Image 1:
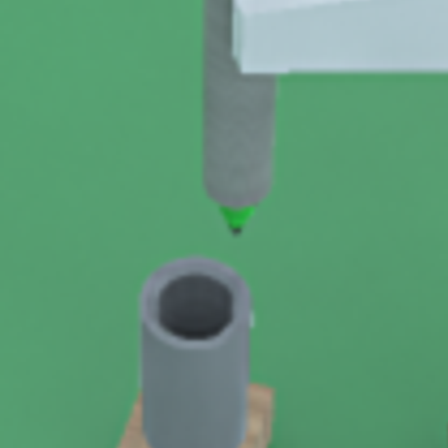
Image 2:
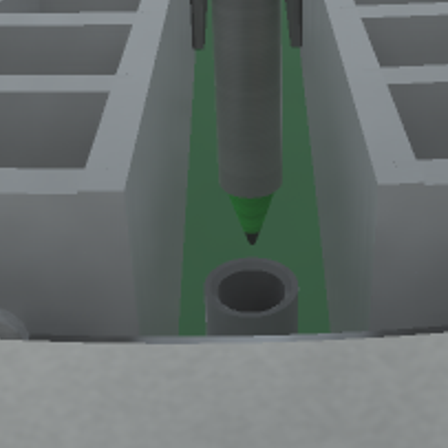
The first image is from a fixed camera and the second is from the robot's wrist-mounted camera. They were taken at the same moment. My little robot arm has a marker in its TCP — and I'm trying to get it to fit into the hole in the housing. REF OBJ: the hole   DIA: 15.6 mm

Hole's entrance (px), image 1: (195, 302)
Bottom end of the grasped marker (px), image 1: (235, 232)
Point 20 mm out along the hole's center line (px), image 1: (196, 241)
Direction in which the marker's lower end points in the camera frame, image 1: [0.02, 0.55, 0.84]
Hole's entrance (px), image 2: (251, 286)
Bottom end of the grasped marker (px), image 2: (252, 243)
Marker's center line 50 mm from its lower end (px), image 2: (247, 28)
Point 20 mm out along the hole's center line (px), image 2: (249, 216)
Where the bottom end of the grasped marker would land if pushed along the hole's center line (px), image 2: (253, 308)
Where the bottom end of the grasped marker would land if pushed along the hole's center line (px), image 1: (234, 289)
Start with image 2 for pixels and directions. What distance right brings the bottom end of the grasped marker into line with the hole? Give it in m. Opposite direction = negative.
0.000
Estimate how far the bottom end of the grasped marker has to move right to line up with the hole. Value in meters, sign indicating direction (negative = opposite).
0.000
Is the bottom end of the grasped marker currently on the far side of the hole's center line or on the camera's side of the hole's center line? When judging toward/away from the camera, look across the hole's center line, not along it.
Camera's side
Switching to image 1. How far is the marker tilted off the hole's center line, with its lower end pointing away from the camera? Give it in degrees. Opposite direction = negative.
0.0
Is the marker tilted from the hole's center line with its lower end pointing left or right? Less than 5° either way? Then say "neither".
neither
